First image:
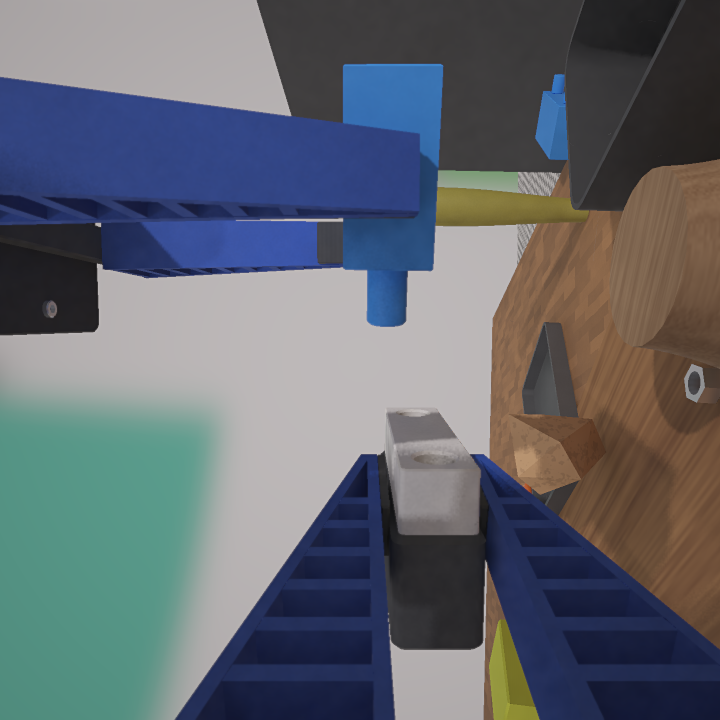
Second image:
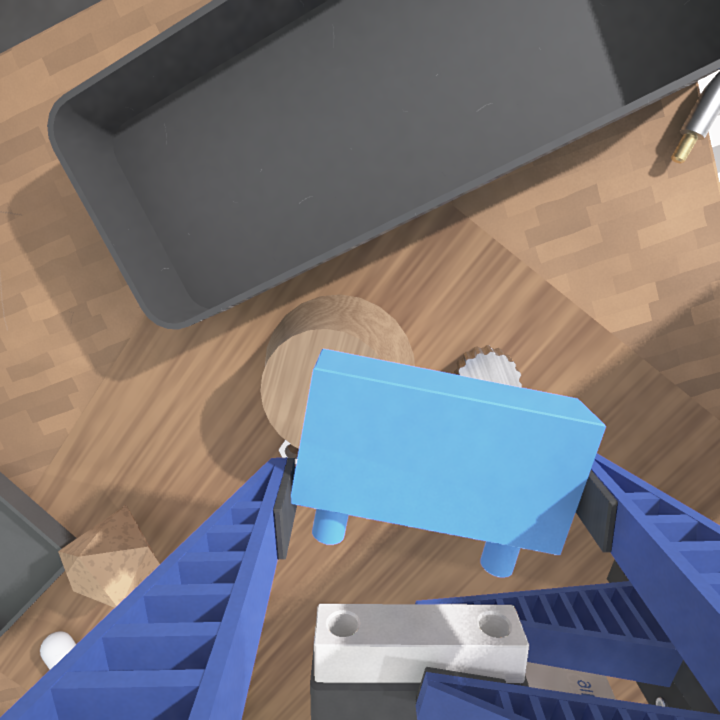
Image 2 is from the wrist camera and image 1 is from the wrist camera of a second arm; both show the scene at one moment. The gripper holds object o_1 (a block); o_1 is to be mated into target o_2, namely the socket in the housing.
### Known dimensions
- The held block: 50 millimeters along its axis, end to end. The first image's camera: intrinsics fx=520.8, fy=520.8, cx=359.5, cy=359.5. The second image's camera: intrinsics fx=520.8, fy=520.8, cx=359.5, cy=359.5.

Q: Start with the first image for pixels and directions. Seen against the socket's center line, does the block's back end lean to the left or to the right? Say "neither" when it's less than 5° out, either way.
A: neither

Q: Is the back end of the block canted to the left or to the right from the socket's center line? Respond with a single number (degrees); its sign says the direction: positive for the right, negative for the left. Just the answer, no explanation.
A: 1

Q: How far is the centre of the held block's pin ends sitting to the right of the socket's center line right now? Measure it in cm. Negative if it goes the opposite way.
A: -1.0

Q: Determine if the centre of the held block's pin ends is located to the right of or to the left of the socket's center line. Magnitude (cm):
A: left, 1.0 cm

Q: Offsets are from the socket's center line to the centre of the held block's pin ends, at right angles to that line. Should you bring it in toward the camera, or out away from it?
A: In toward the camera

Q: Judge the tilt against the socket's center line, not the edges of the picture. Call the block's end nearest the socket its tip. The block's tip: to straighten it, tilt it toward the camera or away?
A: Toward, by 10°.

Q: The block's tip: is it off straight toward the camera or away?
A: Away, by 10°.

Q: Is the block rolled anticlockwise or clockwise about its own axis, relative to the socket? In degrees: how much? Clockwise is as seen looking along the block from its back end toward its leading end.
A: clockwise, 2°

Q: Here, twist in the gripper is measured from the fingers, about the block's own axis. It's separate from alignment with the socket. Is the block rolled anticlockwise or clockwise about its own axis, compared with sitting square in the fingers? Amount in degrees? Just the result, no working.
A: clockwise, 2°

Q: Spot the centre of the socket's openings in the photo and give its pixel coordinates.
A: (422, 431)

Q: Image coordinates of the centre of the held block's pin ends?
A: (385, 304)

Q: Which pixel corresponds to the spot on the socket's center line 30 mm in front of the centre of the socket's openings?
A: (423, 318)

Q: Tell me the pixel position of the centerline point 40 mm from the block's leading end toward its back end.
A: (389, 144)

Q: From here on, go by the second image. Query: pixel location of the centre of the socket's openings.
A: (418, 623)

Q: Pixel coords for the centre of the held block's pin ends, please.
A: (411, 551)

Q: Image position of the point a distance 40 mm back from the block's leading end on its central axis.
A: (446, 419)

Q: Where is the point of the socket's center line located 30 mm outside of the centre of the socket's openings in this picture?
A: (423, 541)

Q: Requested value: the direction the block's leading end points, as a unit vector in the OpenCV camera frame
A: [-0.19, 0.94, 0.28]

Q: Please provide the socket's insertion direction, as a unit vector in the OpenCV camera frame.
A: [-0.01, 0.96, 0.29]

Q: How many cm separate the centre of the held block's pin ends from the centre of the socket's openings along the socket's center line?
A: 3.4 cm

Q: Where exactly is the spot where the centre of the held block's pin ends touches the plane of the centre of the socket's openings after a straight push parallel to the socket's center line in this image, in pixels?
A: (407, 649)

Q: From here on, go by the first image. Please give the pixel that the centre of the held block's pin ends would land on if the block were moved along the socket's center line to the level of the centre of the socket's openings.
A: (385, 427)

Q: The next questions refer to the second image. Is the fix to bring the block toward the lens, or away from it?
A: Away from the lens, 10 mm.

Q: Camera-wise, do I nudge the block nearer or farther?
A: farther
